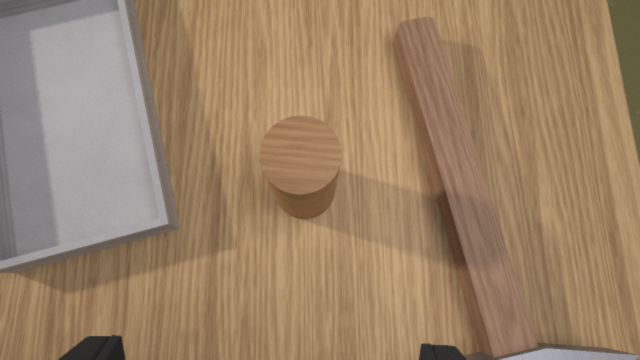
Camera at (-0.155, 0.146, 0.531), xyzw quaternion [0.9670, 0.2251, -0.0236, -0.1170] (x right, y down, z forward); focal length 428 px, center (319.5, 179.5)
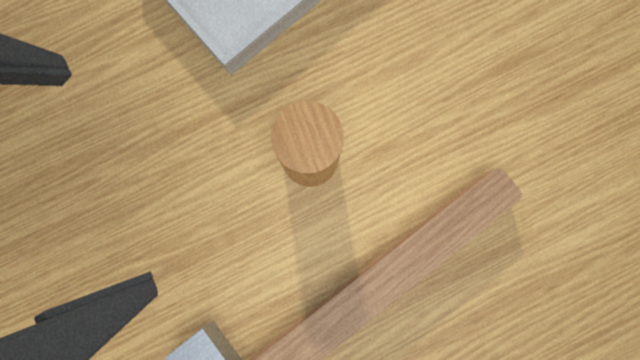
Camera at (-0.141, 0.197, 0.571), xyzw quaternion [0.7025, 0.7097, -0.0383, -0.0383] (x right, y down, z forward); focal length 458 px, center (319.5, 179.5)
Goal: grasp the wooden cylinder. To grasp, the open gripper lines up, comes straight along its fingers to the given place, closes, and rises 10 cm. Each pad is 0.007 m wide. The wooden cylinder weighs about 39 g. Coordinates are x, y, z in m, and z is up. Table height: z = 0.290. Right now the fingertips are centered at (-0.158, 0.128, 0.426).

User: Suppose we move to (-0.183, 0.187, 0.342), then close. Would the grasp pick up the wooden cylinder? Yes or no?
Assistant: Yes
